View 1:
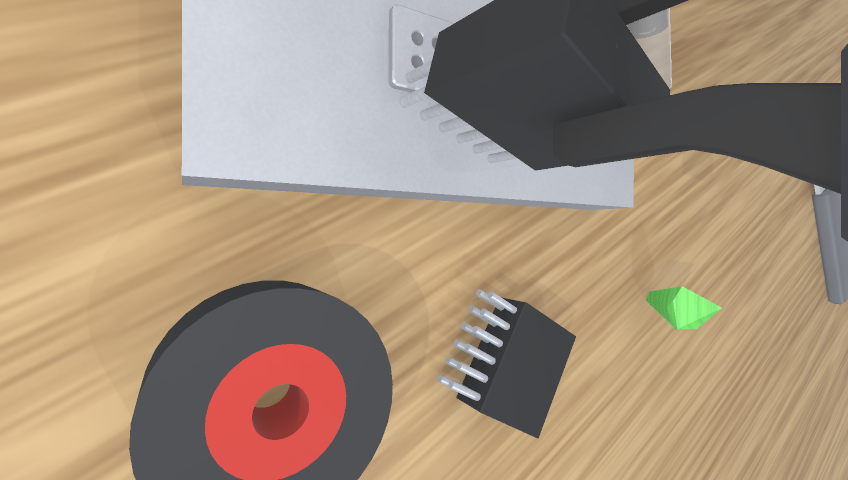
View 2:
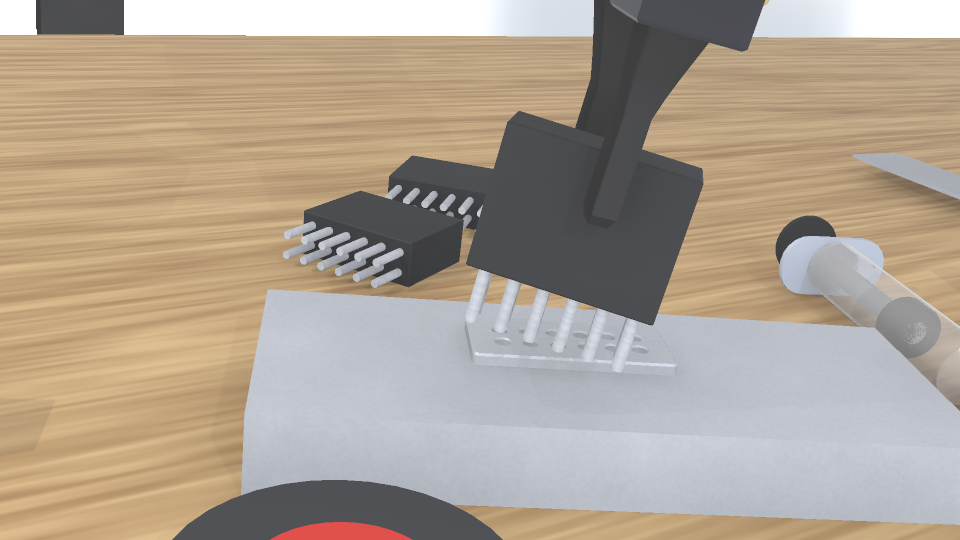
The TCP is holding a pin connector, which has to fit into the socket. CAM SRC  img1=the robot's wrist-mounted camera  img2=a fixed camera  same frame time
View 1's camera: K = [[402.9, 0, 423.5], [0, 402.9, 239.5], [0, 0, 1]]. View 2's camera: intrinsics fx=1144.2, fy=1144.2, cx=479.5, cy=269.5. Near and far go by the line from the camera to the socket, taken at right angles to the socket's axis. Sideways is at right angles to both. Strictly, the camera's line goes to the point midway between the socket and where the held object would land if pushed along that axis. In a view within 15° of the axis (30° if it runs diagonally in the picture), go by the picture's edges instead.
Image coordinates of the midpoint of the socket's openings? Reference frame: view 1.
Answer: [466, 63]
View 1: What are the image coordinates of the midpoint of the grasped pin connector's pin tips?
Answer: [453, 122]
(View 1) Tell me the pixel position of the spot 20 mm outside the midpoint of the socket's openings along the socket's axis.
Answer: [530, 24]
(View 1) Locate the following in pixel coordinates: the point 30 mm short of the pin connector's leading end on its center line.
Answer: [595, 76]
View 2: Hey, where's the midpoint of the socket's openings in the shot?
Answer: [569, 339]
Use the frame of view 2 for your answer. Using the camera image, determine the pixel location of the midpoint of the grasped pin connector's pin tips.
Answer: [544, 339]
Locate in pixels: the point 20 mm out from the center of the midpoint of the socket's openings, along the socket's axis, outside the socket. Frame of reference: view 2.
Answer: [585, 237]
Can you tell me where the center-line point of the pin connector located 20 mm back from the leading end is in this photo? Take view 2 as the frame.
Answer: [580, 229]
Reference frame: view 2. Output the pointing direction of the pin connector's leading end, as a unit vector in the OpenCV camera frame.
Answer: [-0.27, 0.91, 0.31]
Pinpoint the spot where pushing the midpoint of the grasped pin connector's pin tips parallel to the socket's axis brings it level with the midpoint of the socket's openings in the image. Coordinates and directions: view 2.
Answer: [539, 377]
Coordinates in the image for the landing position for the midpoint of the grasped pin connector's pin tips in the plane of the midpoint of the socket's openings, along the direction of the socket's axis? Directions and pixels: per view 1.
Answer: [435, 129]
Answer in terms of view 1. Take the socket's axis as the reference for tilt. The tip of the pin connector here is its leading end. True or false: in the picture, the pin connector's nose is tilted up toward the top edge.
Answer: True
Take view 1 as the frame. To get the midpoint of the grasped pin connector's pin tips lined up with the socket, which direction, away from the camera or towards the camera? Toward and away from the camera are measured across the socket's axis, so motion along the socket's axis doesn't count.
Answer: away
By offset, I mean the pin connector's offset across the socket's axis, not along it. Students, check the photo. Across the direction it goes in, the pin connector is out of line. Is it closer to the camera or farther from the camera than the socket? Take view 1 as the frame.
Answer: Closer
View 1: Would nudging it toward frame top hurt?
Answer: No
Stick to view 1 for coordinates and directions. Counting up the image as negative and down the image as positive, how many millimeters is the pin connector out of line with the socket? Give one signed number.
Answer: +9.7 mm
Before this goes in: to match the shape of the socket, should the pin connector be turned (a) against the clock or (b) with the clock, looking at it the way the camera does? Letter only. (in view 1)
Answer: a
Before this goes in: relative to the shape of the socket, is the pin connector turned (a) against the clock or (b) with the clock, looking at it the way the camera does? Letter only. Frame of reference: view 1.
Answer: b
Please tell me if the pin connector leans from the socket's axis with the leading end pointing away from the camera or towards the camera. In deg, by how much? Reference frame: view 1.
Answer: towards, 8.5°
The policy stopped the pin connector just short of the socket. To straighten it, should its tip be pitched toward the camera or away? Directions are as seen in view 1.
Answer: Its tip should be pitched away from the camera.
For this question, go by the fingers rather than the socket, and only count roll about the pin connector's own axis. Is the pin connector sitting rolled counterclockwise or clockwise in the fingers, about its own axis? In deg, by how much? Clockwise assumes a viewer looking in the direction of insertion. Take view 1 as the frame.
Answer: clockwise, 16.6°
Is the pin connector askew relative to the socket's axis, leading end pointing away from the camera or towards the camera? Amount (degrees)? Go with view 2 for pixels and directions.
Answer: towards, 2.9°
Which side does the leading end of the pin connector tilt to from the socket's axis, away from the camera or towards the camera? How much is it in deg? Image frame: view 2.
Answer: towards, 2.9°
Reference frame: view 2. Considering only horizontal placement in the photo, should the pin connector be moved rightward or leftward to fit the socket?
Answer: It should be moved rightward.
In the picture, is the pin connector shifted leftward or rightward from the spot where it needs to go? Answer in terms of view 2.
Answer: It's shifted leftward.
